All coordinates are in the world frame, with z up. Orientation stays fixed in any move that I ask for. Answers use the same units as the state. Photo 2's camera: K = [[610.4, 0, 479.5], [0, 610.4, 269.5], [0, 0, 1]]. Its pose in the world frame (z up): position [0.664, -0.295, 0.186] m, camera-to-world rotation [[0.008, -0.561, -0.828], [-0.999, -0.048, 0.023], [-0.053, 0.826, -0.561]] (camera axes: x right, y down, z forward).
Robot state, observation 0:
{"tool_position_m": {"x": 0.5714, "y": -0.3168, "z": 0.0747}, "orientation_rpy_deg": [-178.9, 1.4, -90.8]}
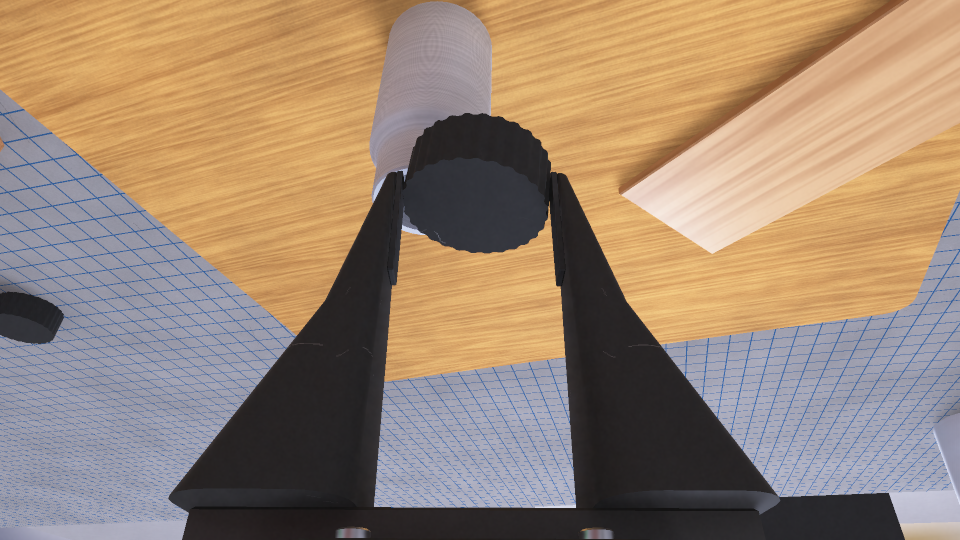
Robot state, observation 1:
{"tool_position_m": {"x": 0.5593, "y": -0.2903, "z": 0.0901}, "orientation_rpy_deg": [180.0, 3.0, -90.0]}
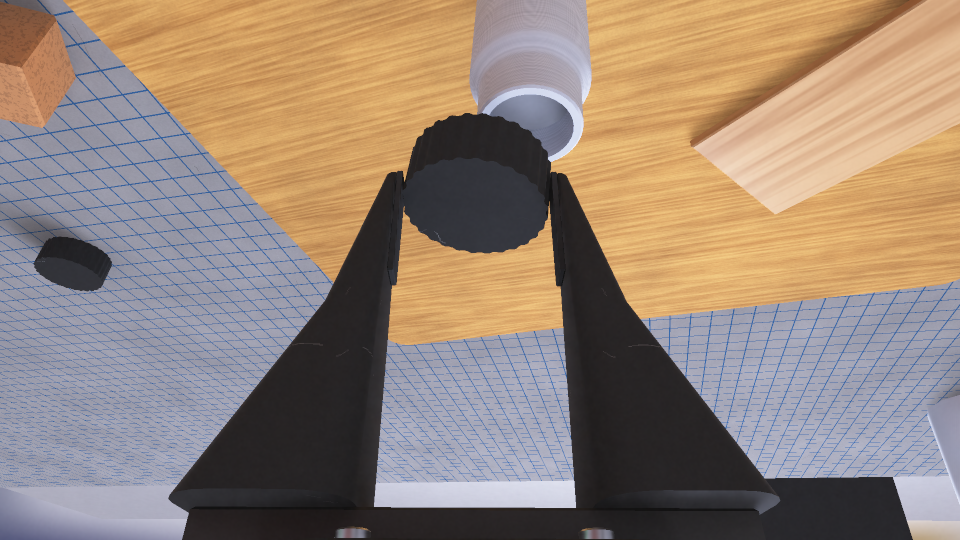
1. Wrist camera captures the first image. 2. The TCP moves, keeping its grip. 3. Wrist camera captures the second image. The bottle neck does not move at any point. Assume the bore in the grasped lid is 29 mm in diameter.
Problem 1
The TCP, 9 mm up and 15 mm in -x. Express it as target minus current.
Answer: {"x": -0.0150, "y": 0.0000, "z": 0.0090}
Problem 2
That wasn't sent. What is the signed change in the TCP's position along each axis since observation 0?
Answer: {"x": -0.0121, "y": 0.0265, "z": 0.0154}
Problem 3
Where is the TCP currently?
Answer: {"x": 0.5593, "y": -0.2903, "z": 0.0901}
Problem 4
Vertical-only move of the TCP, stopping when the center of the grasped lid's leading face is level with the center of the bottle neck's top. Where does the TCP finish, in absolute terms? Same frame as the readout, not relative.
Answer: {"x": 0.5593, "y": -0.2903, "z": 0.0730}
